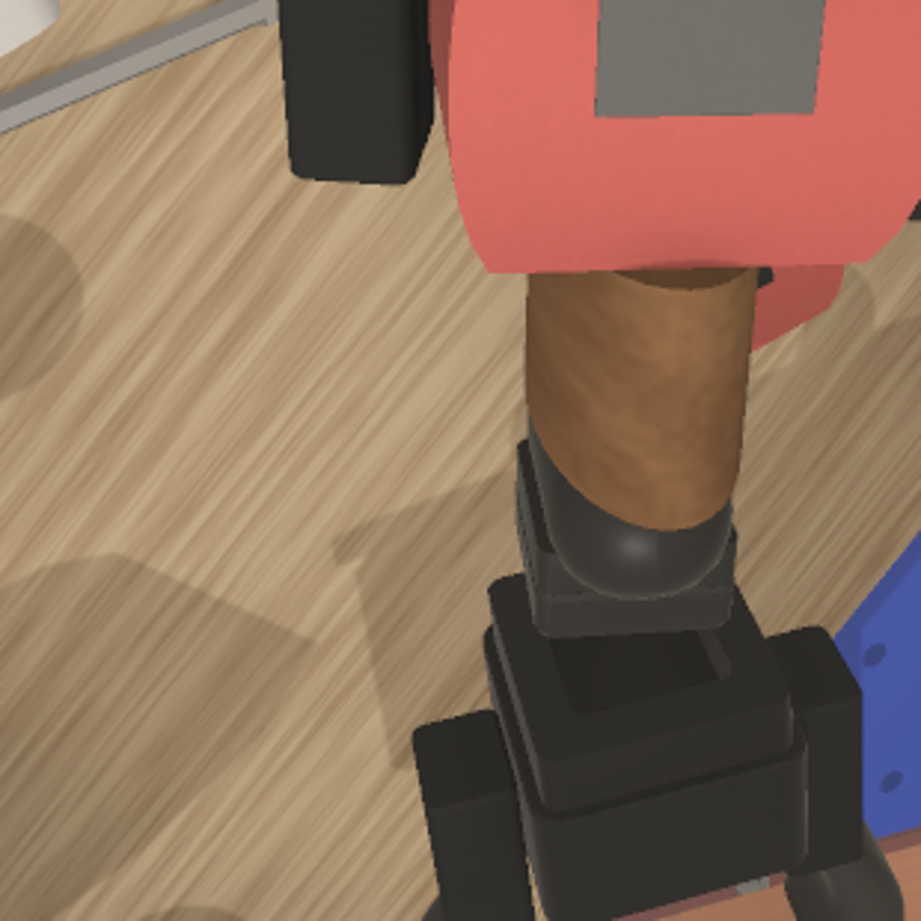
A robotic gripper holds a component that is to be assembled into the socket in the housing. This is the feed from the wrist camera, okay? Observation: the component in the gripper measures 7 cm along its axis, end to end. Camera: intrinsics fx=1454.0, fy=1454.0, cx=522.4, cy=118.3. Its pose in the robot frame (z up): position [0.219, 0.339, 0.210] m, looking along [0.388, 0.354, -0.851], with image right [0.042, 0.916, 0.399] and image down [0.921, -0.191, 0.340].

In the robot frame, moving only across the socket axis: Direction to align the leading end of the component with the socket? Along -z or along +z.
-z
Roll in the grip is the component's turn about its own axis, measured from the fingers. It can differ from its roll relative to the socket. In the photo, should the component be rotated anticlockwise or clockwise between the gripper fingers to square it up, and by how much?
It should be rotated 13° clockwise between the fingers.
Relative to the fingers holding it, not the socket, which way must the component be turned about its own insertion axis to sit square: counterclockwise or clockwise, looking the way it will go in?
Clockwise
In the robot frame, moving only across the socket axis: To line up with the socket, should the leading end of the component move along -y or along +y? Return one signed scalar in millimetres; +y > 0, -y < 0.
+7.6
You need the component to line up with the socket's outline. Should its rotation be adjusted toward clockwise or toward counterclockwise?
It should be adjusted toward counterclockwise.
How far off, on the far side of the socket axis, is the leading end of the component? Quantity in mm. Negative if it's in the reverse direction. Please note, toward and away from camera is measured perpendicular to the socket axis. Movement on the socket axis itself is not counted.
-17.4
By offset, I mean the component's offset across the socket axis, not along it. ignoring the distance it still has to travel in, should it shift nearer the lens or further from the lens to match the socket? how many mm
further from the lens, 17.4 mm
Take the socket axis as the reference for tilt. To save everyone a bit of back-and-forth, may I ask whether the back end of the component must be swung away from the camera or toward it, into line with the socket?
Toward
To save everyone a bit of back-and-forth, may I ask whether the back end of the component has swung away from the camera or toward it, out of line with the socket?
Away
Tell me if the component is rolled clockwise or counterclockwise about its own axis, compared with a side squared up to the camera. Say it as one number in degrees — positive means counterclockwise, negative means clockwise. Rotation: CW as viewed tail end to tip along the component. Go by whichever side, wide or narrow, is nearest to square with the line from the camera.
+12
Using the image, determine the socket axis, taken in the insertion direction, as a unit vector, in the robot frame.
[1.00, 0.07, -0.01]
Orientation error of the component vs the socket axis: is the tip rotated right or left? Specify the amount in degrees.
7 degrees left
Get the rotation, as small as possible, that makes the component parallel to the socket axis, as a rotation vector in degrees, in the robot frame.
[0, 1, 8]
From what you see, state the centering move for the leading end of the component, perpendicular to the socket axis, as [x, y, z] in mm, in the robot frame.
[-0.7, 7.6, -15.7]
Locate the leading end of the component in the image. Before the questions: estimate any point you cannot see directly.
[617, 572]
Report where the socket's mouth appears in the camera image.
[630, 636]
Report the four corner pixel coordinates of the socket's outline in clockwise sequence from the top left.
[534, 599], [681, 563], [735, 675], [573, 717]
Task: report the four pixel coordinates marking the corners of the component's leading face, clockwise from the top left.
[518, 521], [685, 513], [727, 627], [540, 638]
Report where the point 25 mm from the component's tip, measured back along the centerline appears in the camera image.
[631, 336]
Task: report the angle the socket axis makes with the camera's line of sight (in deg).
45
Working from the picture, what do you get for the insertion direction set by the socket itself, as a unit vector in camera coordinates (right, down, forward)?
[0.10, 0.90, 0.42]
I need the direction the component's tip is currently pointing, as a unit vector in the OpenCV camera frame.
[-0.03, 0.94, 0.35]
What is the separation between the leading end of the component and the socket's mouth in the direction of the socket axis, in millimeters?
25.3
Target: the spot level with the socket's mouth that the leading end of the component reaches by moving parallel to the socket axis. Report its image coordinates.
[635, 765]
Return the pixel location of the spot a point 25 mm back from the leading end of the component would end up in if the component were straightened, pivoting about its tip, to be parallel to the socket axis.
[596, 349]
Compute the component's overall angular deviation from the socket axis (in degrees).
8
